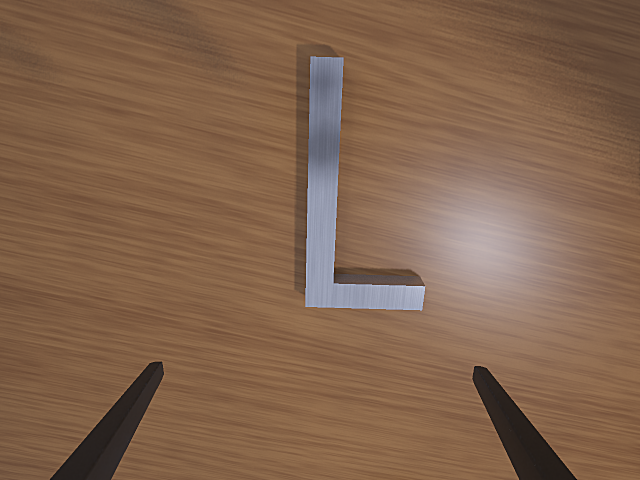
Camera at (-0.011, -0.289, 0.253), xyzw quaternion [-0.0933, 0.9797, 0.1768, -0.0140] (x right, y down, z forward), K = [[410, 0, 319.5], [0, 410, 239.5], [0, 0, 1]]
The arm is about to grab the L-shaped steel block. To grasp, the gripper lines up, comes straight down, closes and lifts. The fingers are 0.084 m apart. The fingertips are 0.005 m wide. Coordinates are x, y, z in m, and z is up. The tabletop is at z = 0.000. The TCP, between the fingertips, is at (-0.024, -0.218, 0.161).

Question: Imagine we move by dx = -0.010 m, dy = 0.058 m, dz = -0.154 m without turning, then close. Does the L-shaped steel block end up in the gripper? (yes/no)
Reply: no

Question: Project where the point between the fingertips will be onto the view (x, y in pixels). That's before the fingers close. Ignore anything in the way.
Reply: (318, 295)

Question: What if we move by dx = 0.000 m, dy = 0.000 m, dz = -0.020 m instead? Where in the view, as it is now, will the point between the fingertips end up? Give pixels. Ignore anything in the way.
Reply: (318, 329)
